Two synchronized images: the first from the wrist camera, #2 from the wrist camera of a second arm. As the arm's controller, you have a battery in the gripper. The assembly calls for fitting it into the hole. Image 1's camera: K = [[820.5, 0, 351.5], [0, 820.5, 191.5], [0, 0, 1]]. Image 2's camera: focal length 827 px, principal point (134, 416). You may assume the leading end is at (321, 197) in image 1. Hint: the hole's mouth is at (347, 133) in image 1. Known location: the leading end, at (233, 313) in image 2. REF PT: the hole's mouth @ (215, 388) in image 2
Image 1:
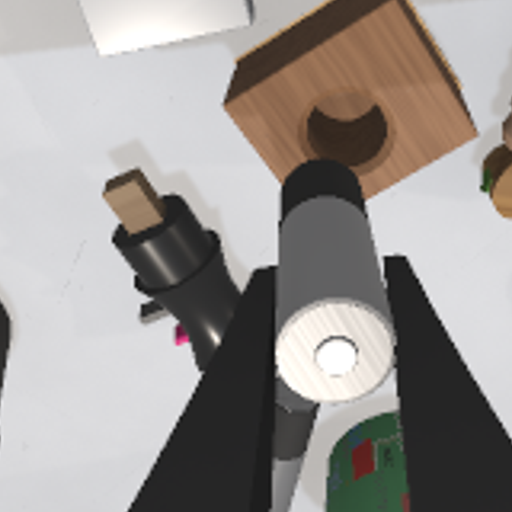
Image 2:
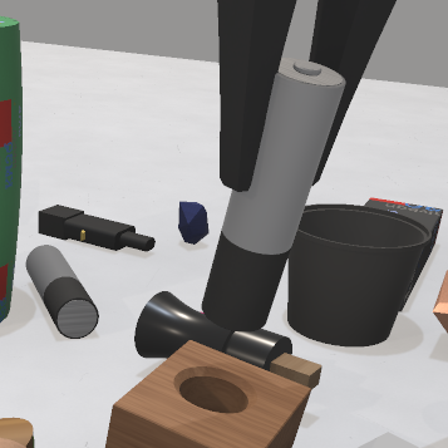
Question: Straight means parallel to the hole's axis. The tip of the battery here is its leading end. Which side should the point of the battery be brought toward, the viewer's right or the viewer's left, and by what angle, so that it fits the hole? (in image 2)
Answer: The viewer's right, 2°
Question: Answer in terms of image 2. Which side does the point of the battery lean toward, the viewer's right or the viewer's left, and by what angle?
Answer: The viewer's left, 2°
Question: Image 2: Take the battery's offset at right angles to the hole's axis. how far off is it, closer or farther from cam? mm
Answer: farther, 9.5 mm
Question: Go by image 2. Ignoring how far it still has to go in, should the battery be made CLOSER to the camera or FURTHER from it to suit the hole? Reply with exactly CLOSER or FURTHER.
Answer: CLOSER
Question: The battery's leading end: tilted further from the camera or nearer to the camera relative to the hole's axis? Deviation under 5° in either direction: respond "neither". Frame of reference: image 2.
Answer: further
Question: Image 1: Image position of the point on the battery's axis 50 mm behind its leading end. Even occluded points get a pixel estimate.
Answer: (331, 304)
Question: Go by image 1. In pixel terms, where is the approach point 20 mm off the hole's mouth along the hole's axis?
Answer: (348, 168)
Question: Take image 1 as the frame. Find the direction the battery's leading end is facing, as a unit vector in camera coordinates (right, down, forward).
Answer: [-0.07, -0.35, 0.93]
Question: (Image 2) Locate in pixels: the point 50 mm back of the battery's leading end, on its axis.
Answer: (286, 136)
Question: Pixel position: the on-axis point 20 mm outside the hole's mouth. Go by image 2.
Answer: (232, 325)
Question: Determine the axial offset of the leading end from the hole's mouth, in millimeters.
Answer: 18.9 mm
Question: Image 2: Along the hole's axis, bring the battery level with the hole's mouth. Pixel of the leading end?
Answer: (218, 372)
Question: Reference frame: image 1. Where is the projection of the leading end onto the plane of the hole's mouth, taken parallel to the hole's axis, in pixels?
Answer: (322, 162)
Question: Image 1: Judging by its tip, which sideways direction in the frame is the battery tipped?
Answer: Left
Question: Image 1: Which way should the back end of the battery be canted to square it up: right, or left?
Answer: It should be canted left.
